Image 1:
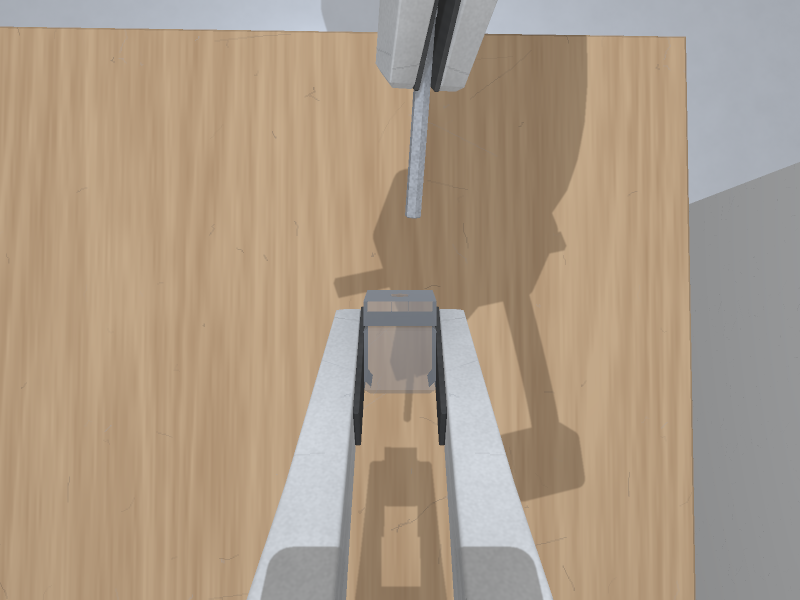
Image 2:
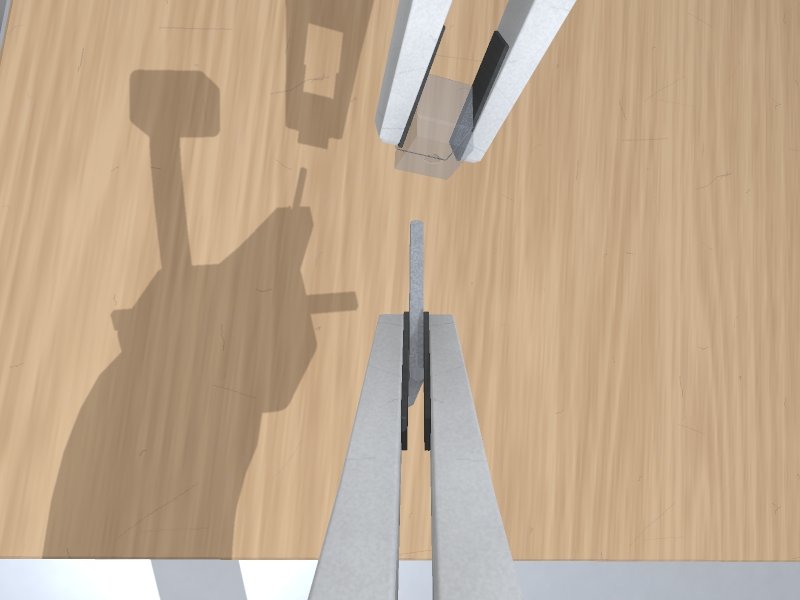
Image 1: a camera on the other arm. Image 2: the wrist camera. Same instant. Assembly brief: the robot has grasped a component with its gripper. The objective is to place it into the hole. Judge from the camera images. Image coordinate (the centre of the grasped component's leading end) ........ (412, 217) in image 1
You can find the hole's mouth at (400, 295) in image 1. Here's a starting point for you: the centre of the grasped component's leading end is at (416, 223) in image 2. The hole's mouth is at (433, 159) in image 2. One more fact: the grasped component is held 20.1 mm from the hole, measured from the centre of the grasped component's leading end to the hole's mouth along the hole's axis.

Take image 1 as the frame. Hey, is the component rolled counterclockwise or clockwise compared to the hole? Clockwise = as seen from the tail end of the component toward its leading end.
Counterclockwise

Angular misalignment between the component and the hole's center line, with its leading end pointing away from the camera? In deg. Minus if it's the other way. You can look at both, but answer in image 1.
+10

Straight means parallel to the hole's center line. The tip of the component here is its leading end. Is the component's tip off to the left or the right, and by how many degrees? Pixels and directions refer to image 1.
The left, 4°

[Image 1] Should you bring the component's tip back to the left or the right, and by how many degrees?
The right, 4°

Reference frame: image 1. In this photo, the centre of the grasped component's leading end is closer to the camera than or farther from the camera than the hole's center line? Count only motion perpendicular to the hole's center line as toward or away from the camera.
Farther
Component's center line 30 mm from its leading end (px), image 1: (421, 96)
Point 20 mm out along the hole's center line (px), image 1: (400, 217)
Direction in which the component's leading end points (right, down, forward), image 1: [-0.06, 0.94, 0.34]
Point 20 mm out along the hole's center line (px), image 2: (432, 219)
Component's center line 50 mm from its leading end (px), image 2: (416, 380)
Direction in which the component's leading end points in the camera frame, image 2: [0.02, -0.86, 0.50]
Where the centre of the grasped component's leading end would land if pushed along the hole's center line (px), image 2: (417, 164)
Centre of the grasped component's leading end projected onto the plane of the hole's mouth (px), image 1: (412, 292)
